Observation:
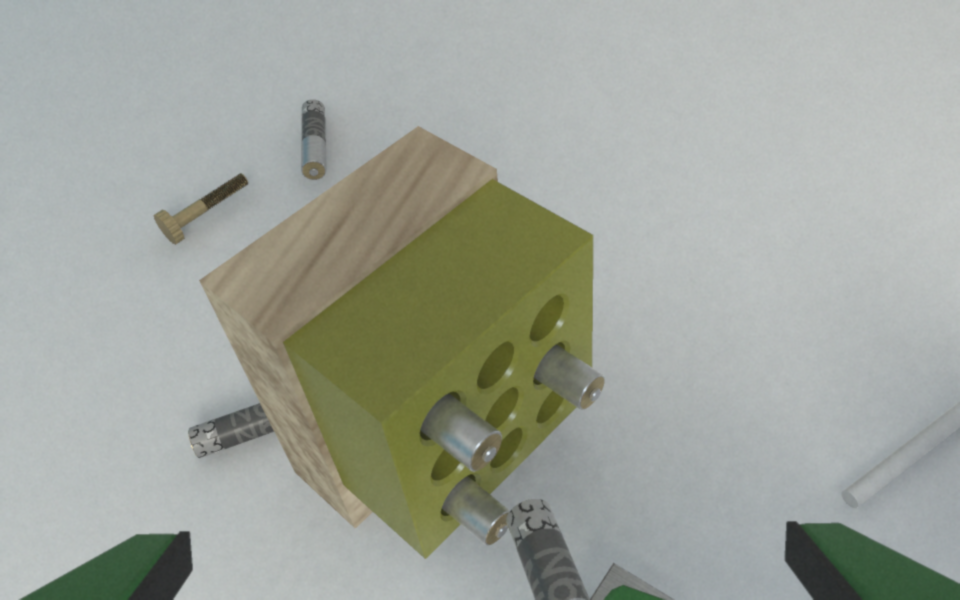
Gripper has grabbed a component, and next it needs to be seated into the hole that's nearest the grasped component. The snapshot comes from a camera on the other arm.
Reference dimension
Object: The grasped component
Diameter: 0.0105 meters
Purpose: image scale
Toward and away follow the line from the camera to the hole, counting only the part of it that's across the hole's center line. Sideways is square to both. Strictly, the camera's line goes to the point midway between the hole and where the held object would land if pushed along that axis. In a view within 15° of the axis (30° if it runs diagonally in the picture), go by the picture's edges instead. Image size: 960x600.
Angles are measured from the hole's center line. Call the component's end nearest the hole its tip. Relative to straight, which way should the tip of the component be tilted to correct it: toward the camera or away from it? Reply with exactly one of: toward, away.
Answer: toward
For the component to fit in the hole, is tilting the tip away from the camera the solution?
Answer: No
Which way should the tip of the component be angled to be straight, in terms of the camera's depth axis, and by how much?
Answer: Toward the camera, 21.7°
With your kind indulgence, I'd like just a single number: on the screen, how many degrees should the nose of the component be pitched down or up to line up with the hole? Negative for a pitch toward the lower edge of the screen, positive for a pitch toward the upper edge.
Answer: -23.9°
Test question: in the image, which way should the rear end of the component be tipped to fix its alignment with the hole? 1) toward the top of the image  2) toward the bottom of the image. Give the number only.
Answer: 1
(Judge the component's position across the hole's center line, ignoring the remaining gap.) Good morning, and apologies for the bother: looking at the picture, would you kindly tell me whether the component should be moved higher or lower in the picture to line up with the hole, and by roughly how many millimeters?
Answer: Lower, by 1.3 mm
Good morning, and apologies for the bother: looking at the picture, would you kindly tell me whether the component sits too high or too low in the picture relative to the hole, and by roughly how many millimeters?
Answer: Too high, by 1.3 mm
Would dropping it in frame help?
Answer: Yes
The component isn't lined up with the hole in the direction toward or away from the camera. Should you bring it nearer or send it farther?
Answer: Farther
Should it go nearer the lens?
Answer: No
